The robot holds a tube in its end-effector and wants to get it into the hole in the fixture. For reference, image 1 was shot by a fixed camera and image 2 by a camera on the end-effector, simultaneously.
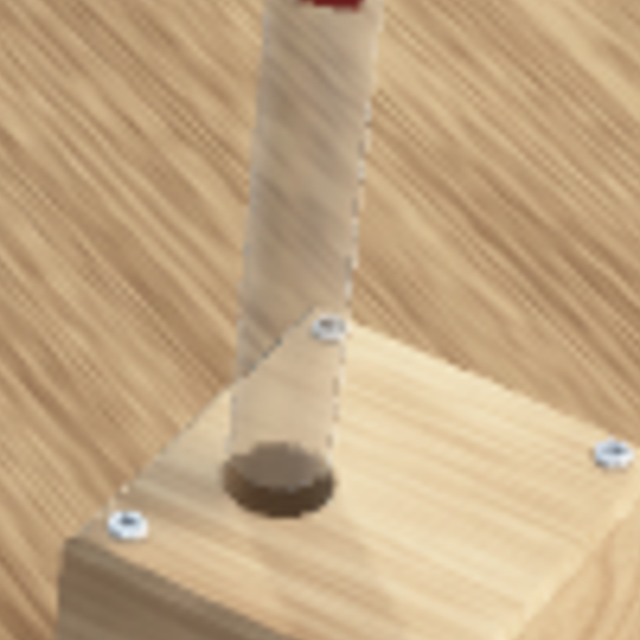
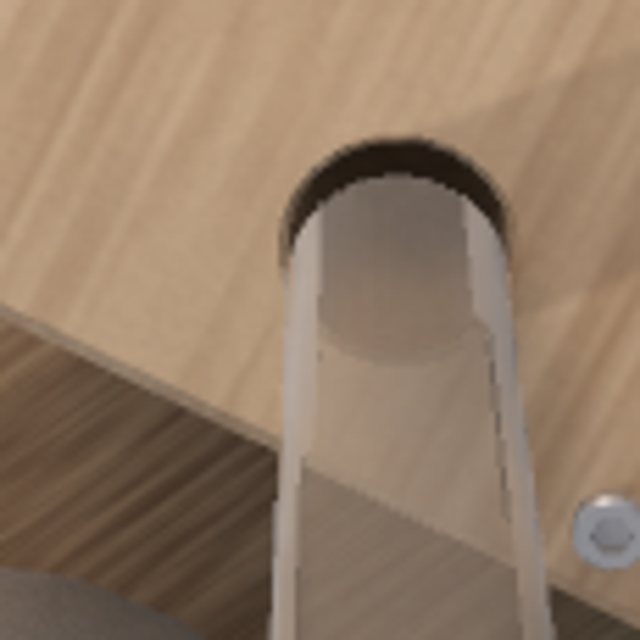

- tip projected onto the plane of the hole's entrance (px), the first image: (277, 479)
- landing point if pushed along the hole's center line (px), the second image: (398, 253)

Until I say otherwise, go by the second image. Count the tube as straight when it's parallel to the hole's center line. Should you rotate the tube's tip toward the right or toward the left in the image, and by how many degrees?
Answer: Toward the right, 2°

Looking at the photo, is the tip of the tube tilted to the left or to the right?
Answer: To the left.
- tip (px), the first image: (279, 457)
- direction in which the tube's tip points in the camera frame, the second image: [0.04, -0.21, 0.98]
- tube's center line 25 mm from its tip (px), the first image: (295, 295)
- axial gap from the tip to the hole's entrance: 4 mm
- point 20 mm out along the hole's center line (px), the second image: (390, 381)

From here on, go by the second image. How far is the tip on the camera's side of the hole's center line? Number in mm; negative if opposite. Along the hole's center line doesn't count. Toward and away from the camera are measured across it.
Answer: 0
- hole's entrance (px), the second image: (399, 251)
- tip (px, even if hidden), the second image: (397, 274)
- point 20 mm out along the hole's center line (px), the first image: (292, 349)
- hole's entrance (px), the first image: (278, 479)
